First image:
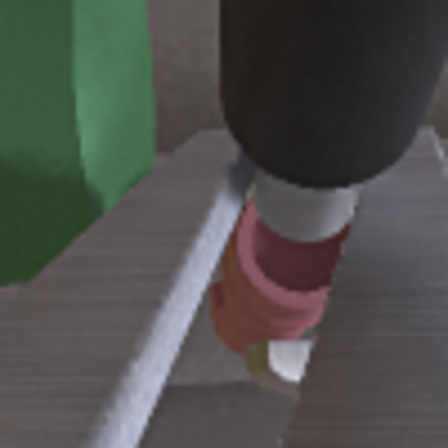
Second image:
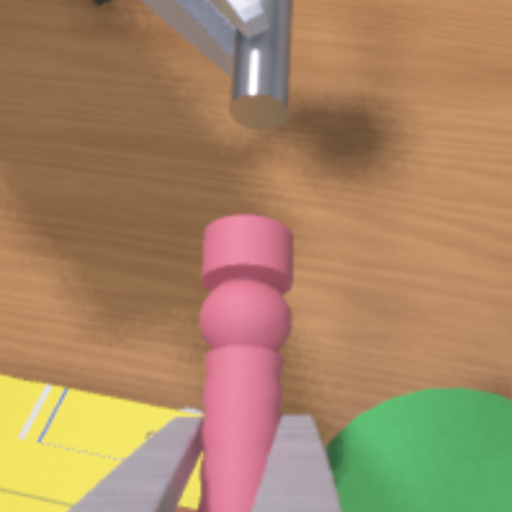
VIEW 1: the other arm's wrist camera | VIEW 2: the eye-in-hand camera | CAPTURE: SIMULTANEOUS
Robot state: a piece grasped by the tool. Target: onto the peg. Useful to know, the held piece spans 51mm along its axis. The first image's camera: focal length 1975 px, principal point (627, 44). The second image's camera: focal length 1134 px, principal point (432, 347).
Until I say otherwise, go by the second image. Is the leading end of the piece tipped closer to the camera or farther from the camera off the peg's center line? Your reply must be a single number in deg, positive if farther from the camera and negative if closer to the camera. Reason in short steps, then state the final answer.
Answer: If it were straight, the piece would be seen about 59° from end-on
It's seen about 63° from end-on
Its rear end leans 63 - 59 = 4° farther from the camera, so its leading end points closer to the camera
Answer: -4
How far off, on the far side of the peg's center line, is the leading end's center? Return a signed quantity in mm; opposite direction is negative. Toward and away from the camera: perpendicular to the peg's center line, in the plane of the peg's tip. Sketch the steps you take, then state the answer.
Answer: The second image: leading end at (249, 234), peg at (259, 112)
The first image: leading end at (303, 241), peg at (306, 188)
Let g be the gap along the axis, d the offset away from the second image's camera, and s the offset to the right in the second image
s ≈ -0.4 mm
In the second image it looks 20.4 mm out along the axis: 0.8 g + 0.6 d = 20.4
In the first image it looks 0.6 mm across the axis (right is positive): -0.9 d - 0.43 s = 0.6
Solving: g = 25.9 mm, d = -0.5 mm
Answer: -0.5
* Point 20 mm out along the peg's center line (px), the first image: (299, 228)
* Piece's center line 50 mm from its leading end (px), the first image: (257, 313)
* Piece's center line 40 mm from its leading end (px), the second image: (240, 463)
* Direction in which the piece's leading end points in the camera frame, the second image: [-0.02, -0.93, 0.36]
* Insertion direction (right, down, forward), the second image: [-0.02, -0.90, 0.43]
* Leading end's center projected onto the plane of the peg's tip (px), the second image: (256, 110)
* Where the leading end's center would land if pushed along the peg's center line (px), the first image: (312, 191)
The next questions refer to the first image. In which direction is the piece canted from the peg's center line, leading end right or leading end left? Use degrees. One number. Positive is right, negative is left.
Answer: 5
